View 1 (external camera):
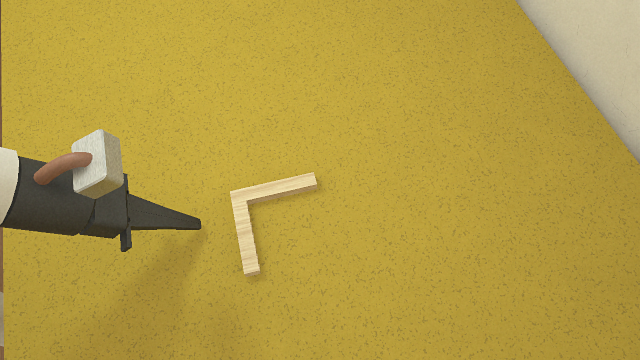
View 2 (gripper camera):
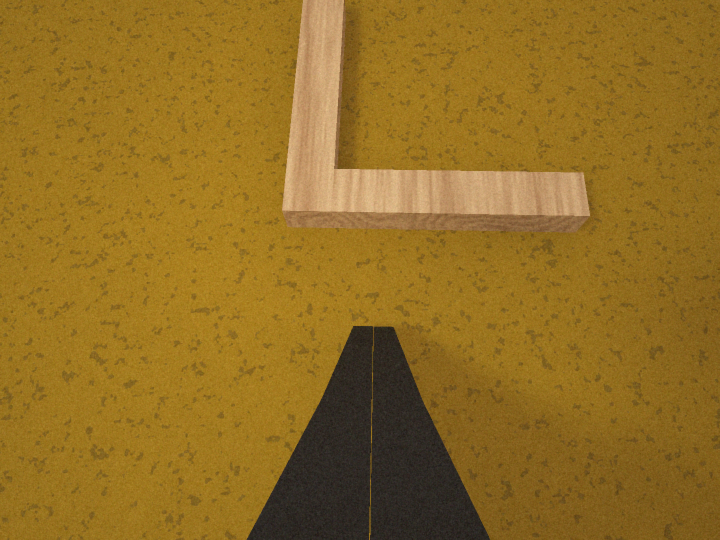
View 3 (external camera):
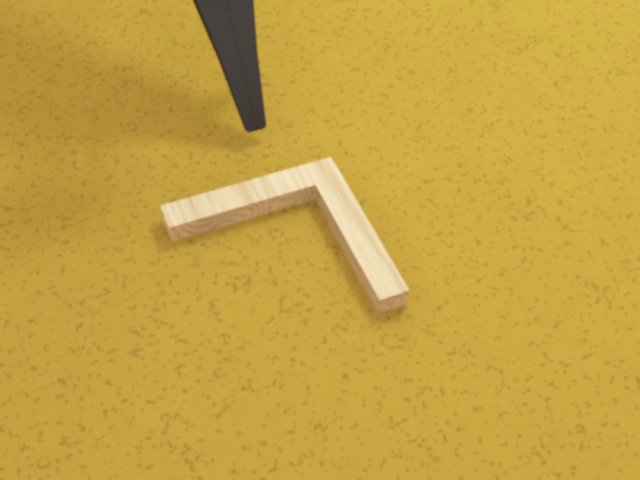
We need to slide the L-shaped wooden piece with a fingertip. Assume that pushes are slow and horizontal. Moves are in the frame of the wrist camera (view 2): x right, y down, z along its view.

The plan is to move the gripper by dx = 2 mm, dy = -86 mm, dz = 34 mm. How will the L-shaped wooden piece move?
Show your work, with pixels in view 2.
The push goes from [373, 331] to [375, 116].
In view 2, it goes mostly up.
The center of mass is at [377, 144].
The push's line passes through the center of mass.
Pushing up, through the center of mass, slides it with almost no turn.
Answer: It slides along with almost no turn.
